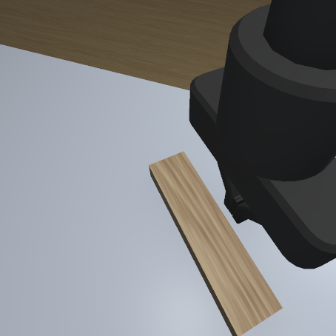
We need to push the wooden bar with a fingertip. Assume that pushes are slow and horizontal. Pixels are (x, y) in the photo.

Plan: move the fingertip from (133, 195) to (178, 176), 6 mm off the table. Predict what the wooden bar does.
It slides, and turns clockwise by about 20° (seen from above).
